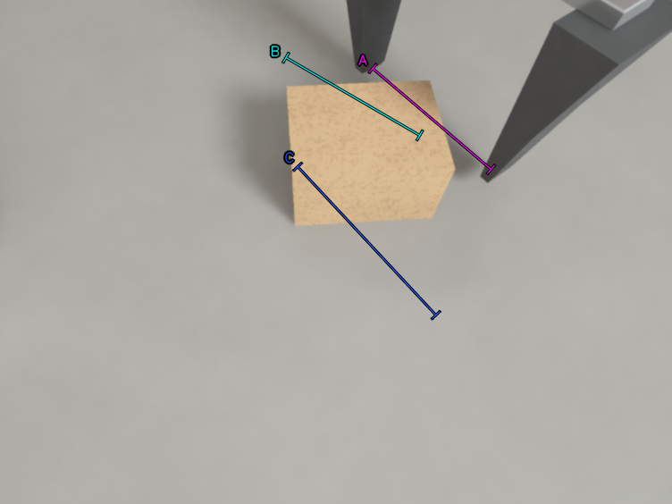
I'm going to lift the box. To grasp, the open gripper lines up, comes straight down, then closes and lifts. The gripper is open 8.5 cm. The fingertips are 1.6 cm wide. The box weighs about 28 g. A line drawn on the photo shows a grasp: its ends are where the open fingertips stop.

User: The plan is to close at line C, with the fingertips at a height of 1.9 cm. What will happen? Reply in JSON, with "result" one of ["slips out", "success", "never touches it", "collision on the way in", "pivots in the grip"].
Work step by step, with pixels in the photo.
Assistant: Open fingertips: (297, 166) and (435, 315)
Way in: a finger hits the box at (289, 136).
Answer: {"result": "collision on the way in"}
